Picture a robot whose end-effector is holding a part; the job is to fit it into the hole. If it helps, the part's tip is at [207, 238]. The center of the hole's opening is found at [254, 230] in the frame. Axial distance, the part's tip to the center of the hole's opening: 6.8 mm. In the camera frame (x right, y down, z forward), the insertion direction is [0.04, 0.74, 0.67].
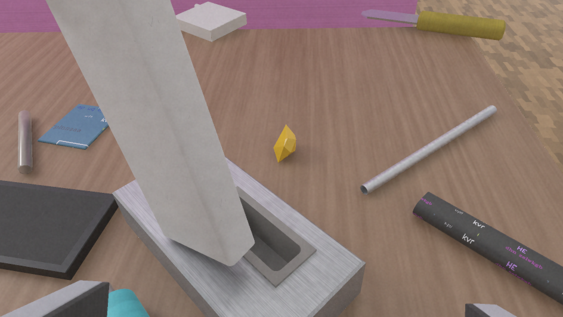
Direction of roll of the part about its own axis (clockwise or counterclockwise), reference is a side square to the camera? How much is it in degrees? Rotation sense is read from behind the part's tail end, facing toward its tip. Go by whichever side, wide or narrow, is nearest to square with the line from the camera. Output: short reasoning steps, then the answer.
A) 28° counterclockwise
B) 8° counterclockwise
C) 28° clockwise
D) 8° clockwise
Across its tip, its midline runs from [194, 250] to [219, 226]
Square to the camera, that would run from [190, 246] to [223, 230]
So it's rolled about 28° counterclockwise
Answer: A
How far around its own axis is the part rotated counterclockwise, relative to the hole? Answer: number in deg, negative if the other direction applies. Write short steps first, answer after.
Across its tip, its midline runs from [194, 250] to [219, 226]
Matched to the hole, that would run from [192, 248] to [221, 227]
So it's rolled about 11° counterclockwise
Answer: +11
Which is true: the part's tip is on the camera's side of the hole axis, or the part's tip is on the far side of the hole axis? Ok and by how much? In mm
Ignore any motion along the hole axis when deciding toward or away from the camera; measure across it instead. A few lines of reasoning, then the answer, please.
Tip at [207, 238], hole at [254, 230]
Gap along the axis ≈ 6.8 mm
Pushed straight in, it lands at [209, 247]
Its miss has a component of 6.1 px towards the camera
Scale that way ≈ 1.8 px/mm
Offset = 6.1 / 1.8 = 3.4 mm
Answer: camera's side, 3.4 mm
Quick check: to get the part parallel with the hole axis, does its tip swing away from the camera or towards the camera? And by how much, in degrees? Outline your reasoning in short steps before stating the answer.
If it were straight, the part would be seen about 38° from end-on
It's seen about 53° from end-on
Its tail end leans 53 - 38 = 15° away from the camera, so its tip points towards the camera
Answer: away, 15°
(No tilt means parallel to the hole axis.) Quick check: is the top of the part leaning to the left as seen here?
Yes.
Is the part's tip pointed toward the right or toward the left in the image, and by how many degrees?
Toward the right, 7°
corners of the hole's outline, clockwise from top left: [209, 212], [236, 193], [303, 249], [276, 273]
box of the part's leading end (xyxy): [162, 214, 257, 268]
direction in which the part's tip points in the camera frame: [0.22, 0.84, 0.50]
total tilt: 16°
